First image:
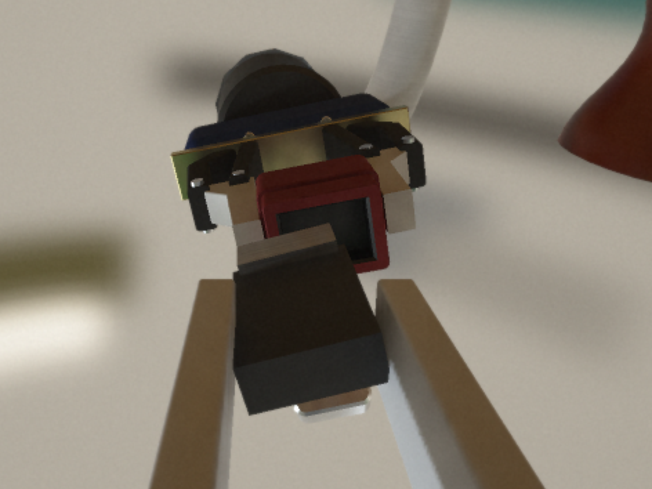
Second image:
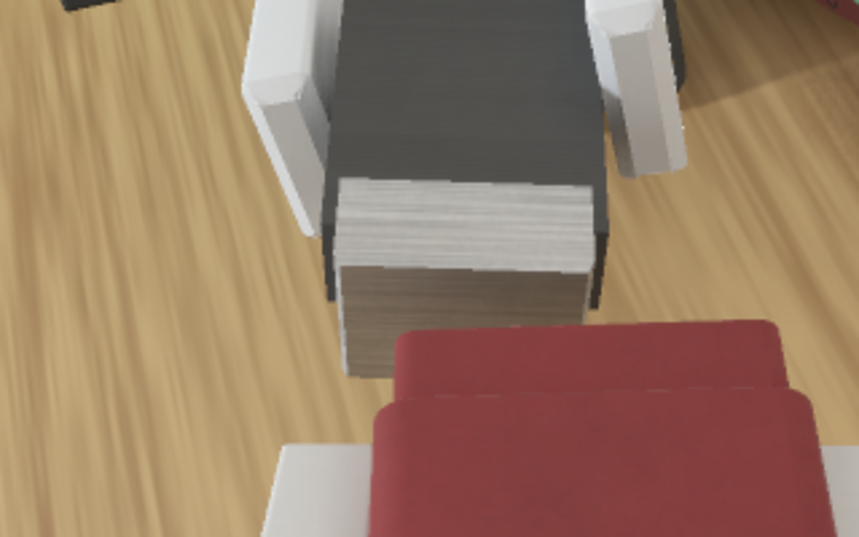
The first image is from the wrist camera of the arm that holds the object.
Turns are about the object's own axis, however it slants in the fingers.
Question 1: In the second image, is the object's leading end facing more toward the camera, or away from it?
Toward

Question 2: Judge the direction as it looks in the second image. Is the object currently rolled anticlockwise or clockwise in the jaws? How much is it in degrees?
15° clockwise
